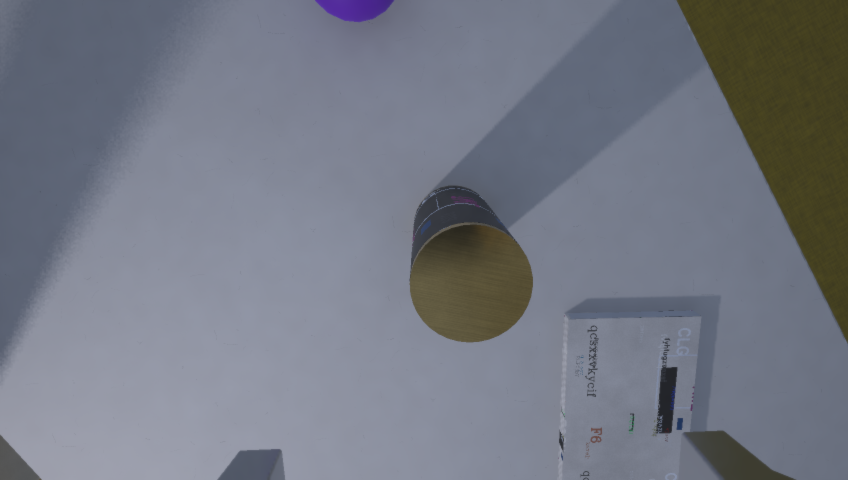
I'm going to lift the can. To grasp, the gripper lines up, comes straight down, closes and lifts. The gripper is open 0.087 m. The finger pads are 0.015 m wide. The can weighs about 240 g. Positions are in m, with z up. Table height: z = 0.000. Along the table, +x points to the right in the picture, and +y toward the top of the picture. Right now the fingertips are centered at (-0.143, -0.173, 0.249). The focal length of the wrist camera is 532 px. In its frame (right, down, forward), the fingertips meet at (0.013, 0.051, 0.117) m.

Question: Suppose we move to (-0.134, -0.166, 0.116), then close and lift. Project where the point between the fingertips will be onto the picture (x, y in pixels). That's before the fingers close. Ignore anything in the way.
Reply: (469, 271)

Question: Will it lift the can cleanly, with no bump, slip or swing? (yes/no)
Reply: yes

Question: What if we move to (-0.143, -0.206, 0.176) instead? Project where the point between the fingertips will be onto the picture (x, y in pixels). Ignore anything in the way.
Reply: (457, 420)

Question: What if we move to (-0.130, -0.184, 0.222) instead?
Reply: (518, 441)

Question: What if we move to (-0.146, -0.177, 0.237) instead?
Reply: (461, 451)

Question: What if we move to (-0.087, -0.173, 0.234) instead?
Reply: (698, 431)
